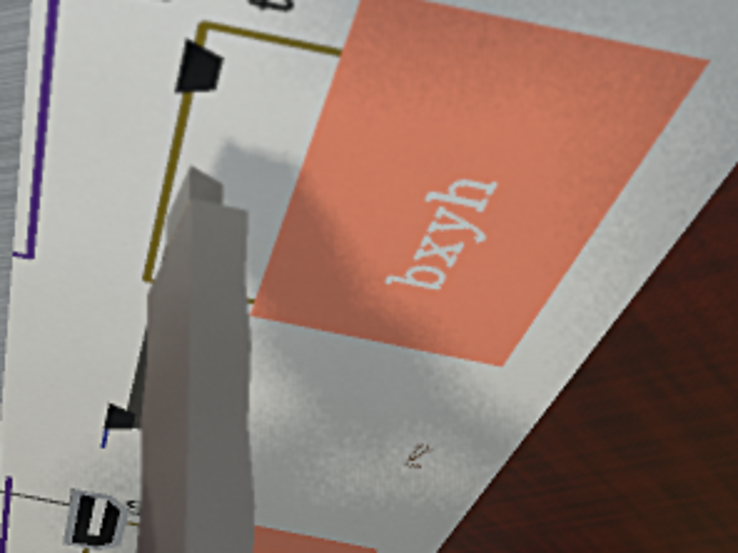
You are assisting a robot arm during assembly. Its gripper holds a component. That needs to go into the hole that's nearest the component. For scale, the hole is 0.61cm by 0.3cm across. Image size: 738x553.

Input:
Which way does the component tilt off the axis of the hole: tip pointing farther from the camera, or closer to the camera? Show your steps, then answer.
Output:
If it were straight, the component would be seen about 52° from end-on
It's seen about 47° from end-on
Its rear end leans 52 - 47 = 5° closer to the camera, so its tip points farther from the camera
Answer: Farther
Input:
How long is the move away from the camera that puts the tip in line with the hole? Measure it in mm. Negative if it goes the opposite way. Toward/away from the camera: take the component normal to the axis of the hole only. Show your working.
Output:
Tip at [196, 194], hole at [199, 70]
Gap along the axis ≈ 8.6 mm
Pushed straight in, it lands at [212, 105]
Its miss has a component of 31.8 px farther from the camera
Scale that way ≈ 9.21 px/mm
Offset = 31.8 / 9.21 = 3.5 mm
Answer: -3.5
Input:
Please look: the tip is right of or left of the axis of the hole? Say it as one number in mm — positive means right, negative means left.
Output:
1.4
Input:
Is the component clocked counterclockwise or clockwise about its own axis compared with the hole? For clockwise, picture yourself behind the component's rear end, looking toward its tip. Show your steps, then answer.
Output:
Across its tip, its midline runs from [178, 189] to [214, 198]
Matched to the hole, that would run from [177, 191] to [215, 196]
So it's rolled about 8° clockwise
Answer: Clockwise
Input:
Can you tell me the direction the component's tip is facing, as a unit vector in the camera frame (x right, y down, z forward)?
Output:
[0.02, -0.73, 0.68]
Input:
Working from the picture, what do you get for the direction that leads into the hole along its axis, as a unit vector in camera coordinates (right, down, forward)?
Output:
[0.14, -0.78, 0.61]
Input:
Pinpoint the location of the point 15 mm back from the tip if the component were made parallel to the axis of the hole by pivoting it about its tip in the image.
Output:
[164, 375]
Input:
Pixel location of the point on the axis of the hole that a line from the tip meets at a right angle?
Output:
[183, 160]
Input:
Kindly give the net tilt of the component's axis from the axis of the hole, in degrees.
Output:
9
